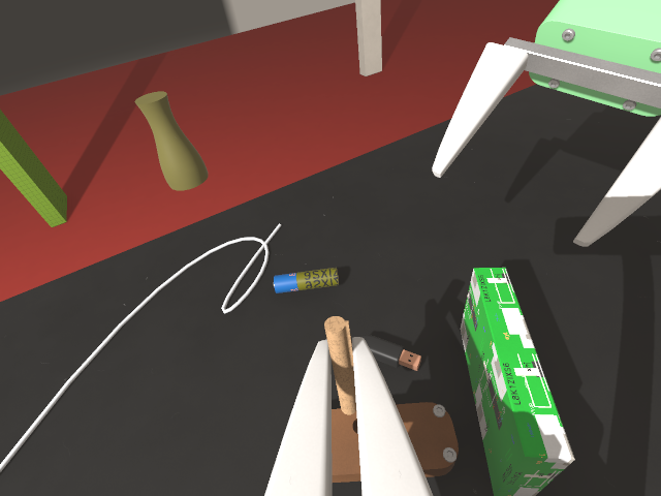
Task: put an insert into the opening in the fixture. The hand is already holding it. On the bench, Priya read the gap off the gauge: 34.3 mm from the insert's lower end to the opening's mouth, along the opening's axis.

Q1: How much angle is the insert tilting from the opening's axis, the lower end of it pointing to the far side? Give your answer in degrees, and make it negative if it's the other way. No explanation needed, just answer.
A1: -7

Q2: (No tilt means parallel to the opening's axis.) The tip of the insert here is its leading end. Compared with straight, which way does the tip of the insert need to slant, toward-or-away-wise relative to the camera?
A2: Away from the camera

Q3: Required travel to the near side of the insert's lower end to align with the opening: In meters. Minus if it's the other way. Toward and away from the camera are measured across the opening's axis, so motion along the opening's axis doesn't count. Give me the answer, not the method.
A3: -0.0031

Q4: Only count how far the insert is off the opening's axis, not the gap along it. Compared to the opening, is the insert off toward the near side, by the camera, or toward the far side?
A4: Toward the near side, 3.1 mm.
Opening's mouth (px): [360, 425]
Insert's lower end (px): [349, 406]
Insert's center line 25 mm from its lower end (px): [343, 375]
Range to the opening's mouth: 21.6 cm
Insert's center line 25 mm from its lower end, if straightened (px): [343, 381]
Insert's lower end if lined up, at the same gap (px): [356, 398]
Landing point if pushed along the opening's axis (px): [354, 433]
